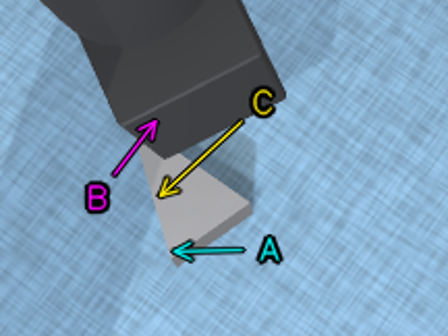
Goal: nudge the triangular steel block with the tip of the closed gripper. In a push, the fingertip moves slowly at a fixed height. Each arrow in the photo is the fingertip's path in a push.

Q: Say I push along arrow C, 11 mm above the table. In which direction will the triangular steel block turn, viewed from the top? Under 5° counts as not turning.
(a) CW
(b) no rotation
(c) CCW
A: c
